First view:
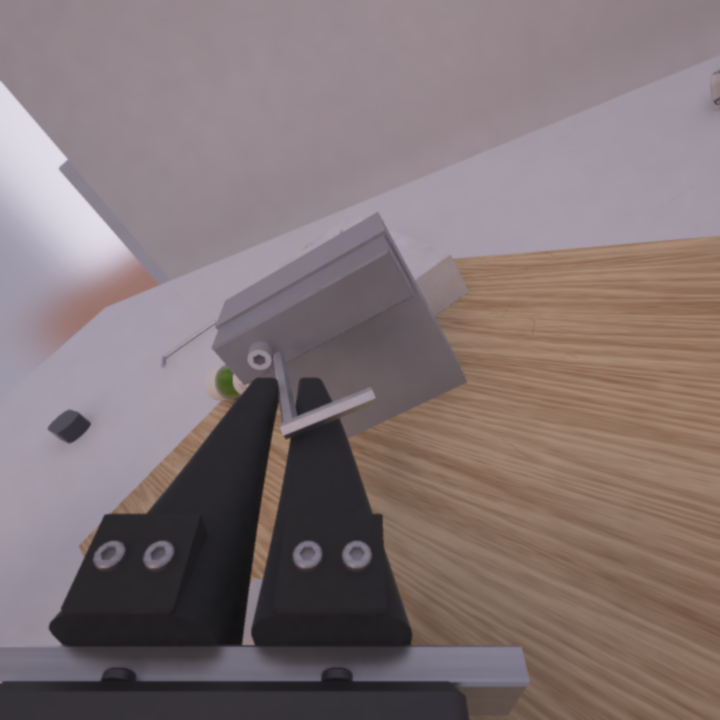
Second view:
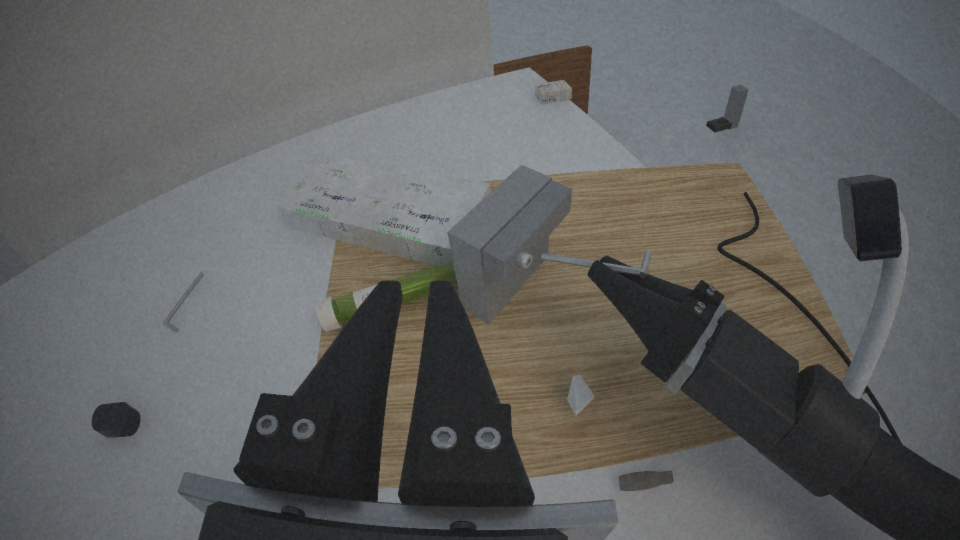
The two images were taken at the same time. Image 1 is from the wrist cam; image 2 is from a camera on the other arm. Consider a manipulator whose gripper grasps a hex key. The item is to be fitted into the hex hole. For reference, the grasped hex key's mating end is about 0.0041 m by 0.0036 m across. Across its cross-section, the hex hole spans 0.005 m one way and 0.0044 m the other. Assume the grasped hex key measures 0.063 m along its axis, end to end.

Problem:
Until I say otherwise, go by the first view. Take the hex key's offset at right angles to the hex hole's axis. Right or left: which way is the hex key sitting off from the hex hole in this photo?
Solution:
right
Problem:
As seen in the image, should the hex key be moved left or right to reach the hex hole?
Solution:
Left
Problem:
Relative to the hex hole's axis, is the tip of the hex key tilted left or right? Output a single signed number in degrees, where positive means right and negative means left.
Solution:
-4.3
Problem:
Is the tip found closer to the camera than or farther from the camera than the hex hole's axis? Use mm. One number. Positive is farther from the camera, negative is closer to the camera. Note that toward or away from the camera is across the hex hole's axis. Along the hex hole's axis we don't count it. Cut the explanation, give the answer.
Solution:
-5
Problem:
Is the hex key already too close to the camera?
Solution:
Yes
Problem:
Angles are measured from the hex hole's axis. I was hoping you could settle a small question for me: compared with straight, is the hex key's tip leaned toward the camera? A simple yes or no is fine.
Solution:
No
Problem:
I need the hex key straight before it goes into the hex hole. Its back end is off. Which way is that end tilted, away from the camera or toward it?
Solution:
Toward the camera.
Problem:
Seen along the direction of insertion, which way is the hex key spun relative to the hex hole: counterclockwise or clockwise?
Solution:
It's spun clockwise.
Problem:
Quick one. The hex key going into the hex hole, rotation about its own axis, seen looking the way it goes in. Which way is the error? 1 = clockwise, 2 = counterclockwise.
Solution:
1
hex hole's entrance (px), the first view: (259, 360)
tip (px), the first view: (279, 356)
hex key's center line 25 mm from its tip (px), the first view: (282, 379)
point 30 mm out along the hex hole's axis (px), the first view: (248, 411)
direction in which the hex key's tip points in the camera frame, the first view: [-0.21, -0.29, 0.94]
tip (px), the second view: (541, 256)
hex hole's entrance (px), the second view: (528, 261)
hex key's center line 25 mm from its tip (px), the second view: (582, 262)
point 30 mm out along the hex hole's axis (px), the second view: (572, 285)
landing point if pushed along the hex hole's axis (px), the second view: (536, 253)
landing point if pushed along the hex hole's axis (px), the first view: (279, 351)
